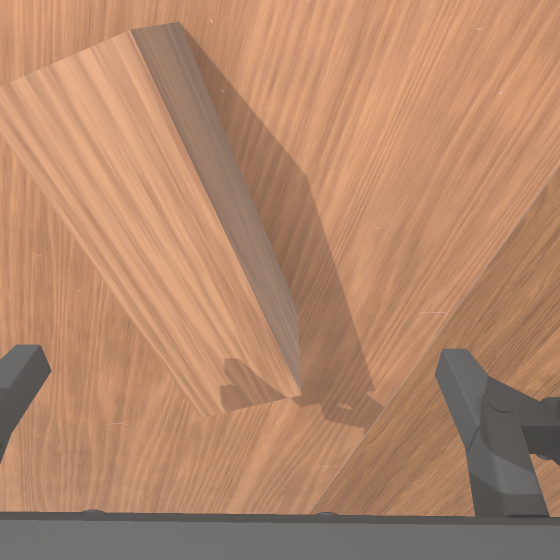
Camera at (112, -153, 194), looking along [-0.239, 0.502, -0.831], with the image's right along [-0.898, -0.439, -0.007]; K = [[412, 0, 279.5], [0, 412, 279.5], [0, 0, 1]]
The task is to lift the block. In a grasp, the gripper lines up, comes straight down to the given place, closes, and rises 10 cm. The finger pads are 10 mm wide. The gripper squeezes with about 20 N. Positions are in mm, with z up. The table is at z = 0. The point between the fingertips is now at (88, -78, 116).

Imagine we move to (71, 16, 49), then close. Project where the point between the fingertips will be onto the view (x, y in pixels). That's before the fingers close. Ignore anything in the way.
(210, 394)

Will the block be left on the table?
Yes.
